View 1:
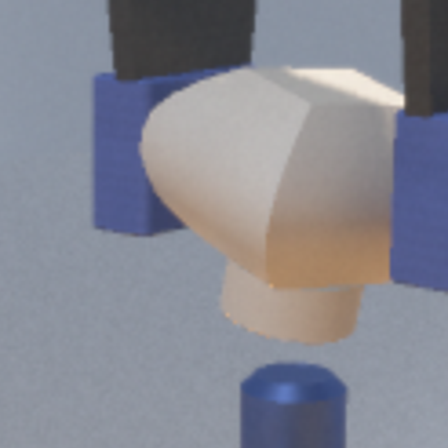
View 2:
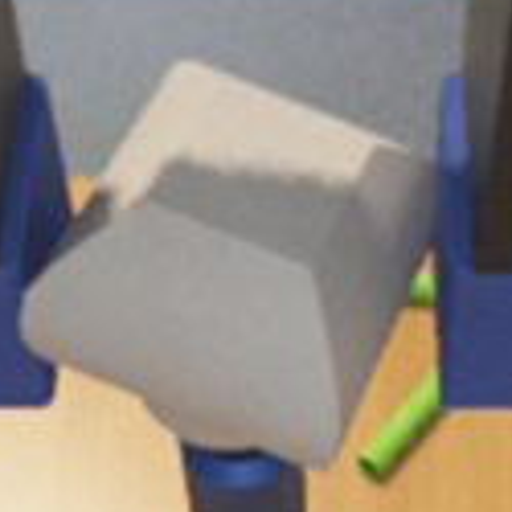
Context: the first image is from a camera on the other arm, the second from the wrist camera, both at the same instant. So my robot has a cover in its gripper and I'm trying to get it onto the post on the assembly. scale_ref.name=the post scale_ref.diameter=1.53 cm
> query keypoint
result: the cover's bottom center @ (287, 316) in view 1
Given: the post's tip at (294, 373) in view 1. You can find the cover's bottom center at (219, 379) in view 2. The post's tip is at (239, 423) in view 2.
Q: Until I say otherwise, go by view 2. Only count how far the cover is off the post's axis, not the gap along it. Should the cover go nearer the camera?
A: Yes

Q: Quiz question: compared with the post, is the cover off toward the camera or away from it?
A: Away from it

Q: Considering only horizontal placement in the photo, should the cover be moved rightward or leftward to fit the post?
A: It should be moved rightward.

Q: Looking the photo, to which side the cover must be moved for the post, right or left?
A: Right
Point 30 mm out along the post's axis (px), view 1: (298, 165)
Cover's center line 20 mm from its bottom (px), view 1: (313, 183)
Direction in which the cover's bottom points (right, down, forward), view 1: [-0.19, 0.92, 0.33]
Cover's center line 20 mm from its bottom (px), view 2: (244, 266)
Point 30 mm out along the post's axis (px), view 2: (222, 256)
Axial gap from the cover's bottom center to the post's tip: 7.9 mm
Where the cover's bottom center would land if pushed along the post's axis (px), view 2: (224, 418)
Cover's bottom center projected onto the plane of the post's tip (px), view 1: (286, 369)
